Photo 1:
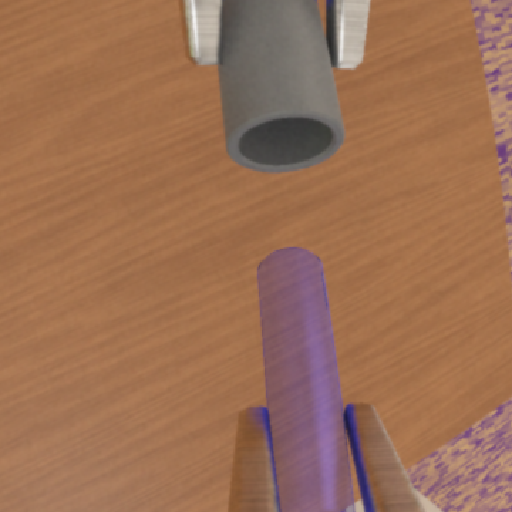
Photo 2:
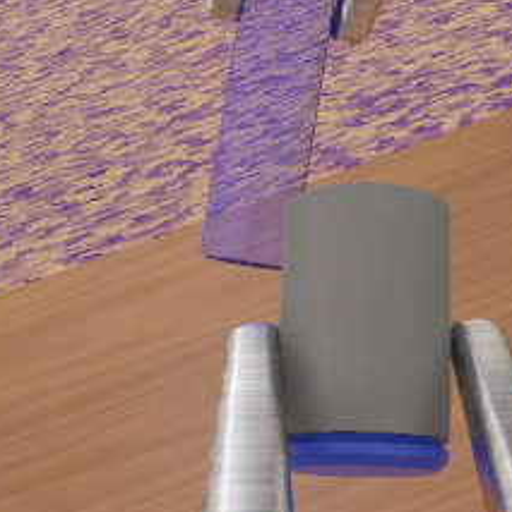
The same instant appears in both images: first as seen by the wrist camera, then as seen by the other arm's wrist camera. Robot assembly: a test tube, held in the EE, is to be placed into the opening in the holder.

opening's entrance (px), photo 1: (286, 145)
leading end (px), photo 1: (289, 267)
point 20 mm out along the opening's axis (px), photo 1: (301, 261)
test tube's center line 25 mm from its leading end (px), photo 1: (300, 364)
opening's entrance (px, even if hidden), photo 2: (367, 208)
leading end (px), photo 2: (245, 263)
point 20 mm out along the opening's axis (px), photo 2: (367, 52)
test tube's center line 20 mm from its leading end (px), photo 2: (266, 134)
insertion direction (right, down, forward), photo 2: [-0.06, 0.94, -0.34]
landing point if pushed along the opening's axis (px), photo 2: (244, 290)
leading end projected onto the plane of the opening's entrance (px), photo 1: (287, 249)

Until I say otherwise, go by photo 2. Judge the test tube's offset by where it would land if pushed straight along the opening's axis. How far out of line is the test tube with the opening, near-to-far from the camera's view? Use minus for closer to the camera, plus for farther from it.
+42.8 mm

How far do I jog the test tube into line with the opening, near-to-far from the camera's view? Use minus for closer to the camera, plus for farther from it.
-42.8 mm

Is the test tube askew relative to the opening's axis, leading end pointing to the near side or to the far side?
far side

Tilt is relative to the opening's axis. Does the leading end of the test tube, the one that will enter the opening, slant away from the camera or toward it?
away

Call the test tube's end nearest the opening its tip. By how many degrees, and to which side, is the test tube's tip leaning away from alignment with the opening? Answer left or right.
7 degrees, left

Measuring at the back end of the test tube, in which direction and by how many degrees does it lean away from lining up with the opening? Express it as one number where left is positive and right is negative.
-7°
